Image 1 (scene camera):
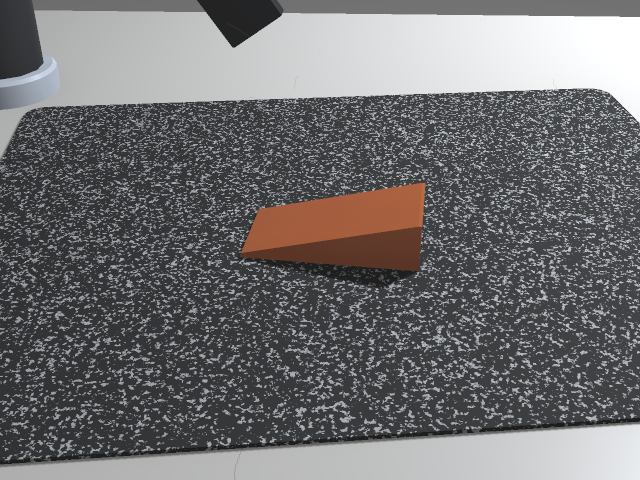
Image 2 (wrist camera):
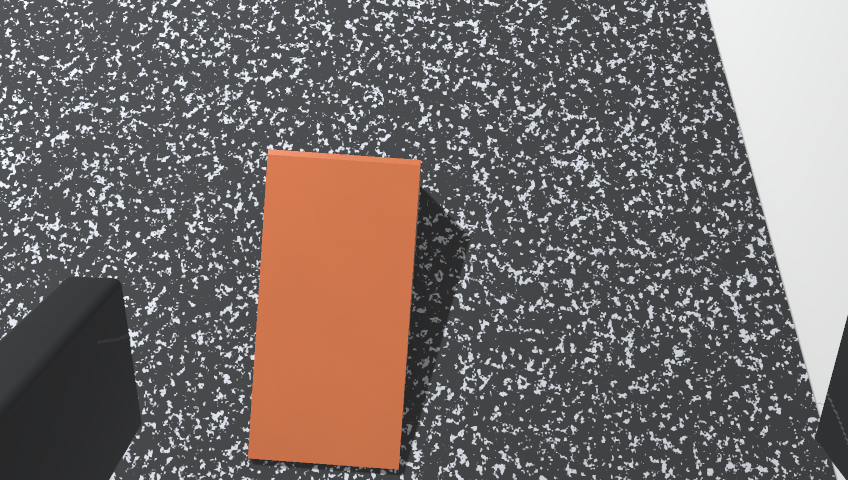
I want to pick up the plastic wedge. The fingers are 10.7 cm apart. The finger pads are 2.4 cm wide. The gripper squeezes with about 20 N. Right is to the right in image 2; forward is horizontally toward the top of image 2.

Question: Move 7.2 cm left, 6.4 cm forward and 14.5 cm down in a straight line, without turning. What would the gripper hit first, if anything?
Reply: The plastic wedge
